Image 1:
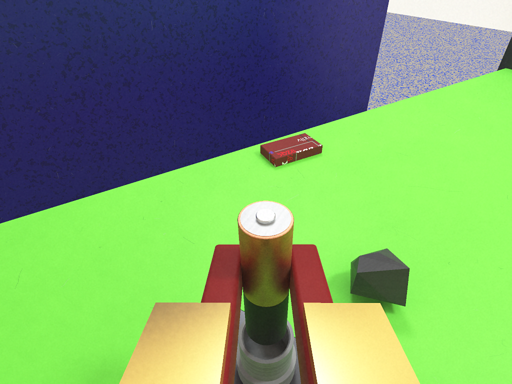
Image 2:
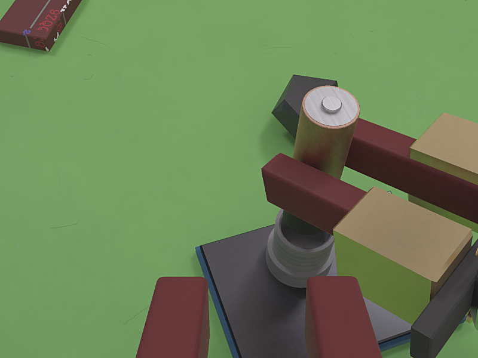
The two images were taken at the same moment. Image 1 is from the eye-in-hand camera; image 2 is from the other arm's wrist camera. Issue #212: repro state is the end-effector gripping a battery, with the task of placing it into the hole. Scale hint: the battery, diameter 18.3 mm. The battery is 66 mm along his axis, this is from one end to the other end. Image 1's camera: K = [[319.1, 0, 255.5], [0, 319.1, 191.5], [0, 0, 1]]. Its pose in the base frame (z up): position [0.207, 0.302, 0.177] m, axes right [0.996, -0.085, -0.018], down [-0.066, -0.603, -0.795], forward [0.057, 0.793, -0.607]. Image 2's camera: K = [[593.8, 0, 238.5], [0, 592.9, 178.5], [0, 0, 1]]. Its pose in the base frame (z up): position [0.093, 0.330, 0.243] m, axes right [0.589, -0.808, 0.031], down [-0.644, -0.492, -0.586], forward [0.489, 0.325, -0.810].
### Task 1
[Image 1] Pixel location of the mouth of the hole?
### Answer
[266, 335]
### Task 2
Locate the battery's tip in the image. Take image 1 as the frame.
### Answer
[266, 325]
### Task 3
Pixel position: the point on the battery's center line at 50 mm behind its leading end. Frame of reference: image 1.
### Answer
[265, 249]
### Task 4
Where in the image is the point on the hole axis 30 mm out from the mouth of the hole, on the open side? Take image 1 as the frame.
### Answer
[266, 295]
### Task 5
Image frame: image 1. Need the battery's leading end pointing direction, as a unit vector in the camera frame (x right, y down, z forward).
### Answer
[0.02, 0.79, 0.61]
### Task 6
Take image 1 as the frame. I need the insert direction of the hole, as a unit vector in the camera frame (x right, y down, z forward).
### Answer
[0.02, 0.79, 0.61]
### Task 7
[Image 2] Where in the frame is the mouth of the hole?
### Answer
[306, 225]
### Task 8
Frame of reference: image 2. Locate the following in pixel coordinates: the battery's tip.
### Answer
[305, 215]
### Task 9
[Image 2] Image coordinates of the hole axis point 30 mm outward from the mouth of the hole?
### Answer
[316, 182]
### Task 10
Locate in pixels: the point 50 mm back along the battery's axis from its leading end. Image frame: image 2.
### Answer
[324, 136]
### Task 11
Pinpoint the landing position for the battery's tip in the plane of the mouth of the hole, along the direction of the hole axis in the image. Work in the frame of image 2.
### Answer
[303, 223]
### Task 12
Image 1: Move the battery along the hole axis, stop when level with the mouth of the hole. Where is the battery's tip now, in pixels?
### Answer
[266, 332]
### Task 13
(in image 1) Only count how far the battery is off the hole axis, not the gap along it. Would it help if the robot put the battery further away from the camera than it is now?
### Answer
No
